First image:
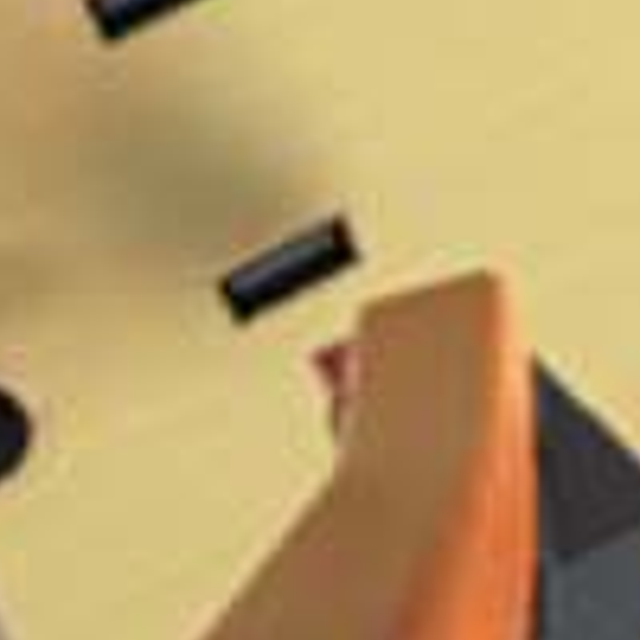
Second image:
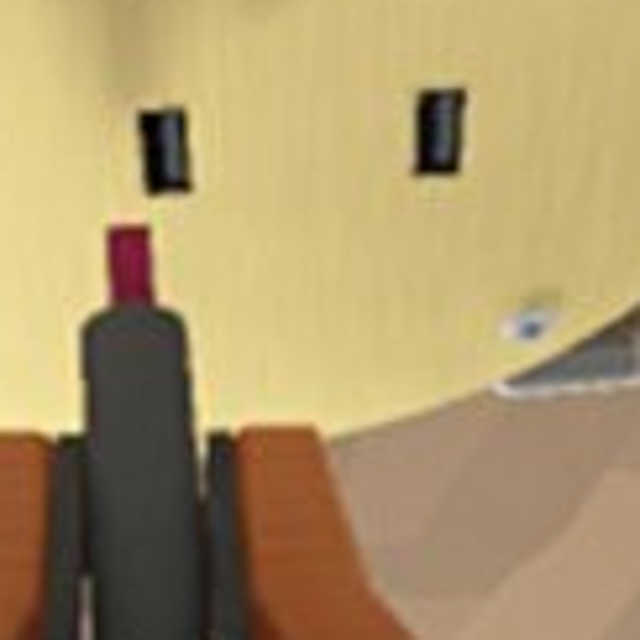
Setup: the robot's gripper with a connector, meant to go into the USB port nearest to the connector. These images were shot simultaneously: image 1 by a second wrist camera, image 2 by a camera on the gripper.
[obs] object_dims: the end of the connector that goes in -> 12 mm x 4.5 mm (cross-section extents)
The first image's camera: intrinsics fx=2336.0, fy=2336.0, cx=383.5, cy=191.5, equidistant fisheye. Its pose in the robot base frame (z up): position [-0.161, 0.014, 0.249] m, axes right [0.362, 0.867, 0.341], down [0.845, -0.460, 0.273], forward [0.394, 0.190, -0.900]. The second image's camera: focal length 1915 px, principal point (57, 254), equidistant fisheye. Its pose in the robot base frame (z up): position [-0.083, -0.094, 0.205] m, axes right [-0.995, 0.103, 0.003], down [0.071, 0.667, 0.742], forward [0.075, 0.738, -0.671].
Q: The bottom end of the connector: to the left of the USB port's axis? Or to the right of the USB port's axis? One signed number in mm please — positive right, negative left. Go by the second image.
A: -4
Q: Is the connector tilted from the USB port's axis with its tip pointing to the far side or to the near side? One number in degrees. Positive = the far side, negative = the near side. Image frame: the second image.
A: 3
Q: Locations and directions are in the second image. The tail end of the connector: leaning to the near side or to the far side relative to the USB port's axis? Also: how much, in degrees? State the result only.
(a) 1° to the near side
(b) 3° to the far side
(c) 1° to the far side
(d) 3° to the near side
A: d
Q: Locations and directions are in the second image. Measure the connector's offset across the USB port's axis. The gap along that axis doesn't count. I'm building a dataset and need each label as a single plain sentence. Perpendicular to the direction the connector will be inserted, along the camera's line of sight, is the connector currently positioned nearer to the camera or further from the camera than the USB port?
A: It is positioned further from the camera.
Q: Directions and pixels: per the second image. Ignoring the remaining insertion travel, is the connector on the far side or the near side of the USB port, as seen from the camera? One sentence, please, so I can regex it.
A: It is on the far side.
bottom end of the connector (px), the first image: (382, 346)
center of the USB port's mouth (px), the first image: (288, 270)
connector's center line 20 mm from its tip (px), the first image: (462, 437)
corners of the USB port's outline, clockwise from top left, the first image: (212, 280), (341, 211), (363, 261), (235, 329)
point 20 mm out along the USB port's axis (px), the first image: (367, 348)
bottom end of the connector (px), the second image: (129, 266)
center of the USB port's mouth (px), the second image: (165, 152)
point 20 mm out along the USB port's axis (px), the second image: (173, 303)
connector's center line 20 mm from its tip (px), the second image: (138, 424)
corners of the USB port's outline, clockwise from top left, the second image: (135, 109), (186, 105), (193, 193), (144, 197)
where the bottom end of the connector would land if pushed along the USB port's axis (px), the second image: (125, 172)
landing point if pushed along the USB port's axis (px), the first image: (331, 297)
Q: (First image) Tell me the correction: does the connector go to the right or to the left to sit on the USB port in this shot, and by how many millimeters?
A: To the left, 4 millimeters
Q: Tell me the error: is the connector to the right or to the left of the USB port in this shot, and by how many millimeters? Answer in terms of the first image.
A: To the right, 4 millimeters
